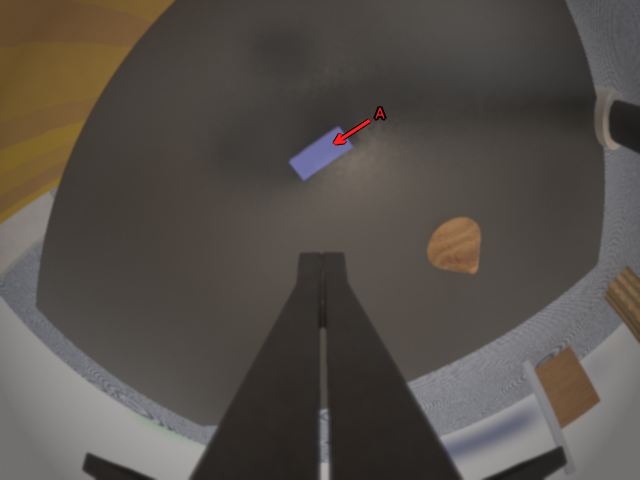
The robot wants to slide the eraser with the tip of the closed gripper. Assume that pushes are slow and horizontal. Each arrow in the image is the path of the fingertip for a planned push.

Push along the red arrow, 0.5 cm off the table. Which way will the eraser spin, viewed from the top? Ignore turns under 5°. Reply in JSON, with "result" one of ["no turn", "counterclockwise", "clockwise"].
{"result": "no turn"}
